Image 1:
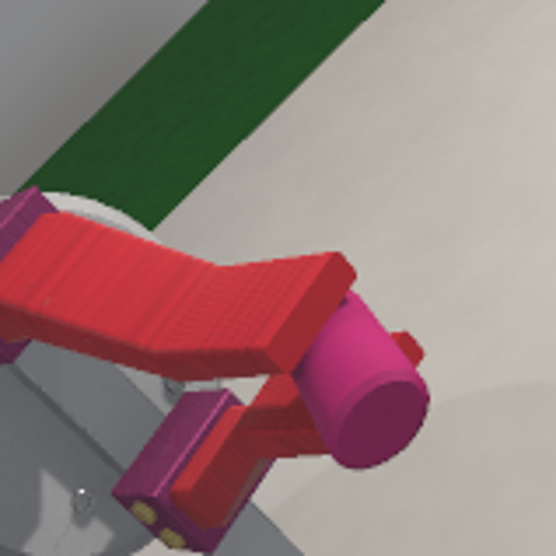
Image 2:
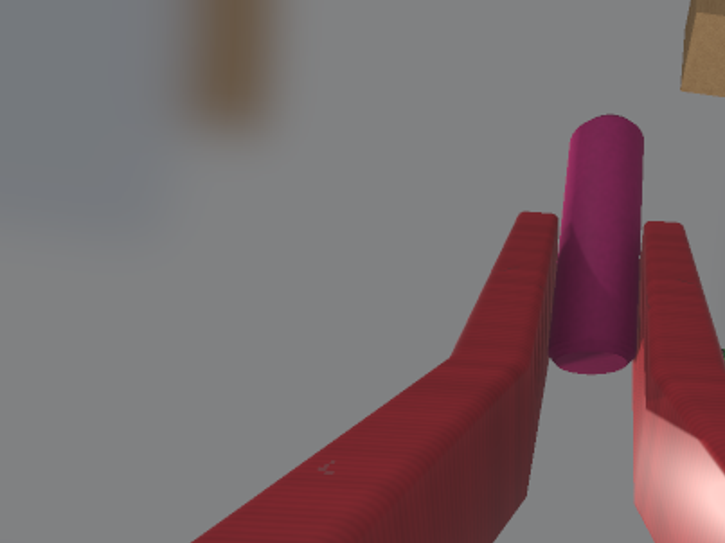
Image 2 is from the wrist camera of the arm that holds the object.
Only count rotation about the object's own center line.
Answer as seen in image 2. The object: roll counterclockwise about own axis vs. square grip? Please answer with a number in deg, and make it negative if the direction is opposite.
-11
